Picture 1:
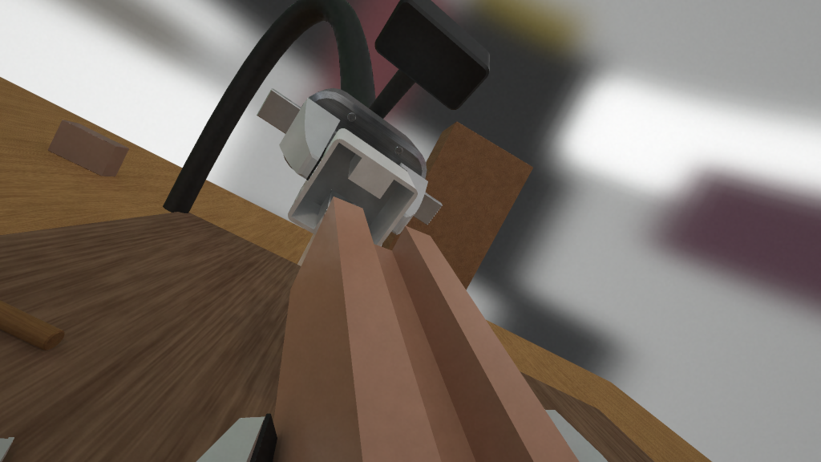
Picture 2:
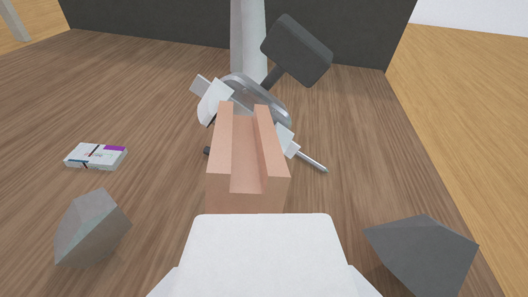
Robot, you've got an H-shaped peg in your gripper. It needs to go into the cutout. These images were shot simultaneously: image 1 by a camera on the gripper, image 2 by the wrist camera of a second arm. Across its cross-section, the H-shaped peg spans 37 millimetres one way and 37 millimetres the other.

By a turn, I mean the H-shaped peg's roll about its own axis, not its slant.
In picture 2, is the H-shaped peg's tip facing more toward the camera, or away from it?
toward

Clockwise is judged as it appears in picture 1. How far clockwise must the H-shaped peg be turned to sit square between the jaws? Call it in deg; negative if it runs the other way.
-28

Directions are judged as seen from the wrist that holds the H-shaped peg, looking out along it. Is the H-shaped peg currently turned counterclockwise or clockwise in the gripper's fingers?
clockwise

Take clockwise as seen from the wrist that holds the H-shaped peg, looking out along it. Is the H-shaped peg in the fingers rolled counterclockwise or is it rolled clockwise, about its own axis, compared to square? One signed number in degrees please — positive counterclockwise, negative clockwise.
-28
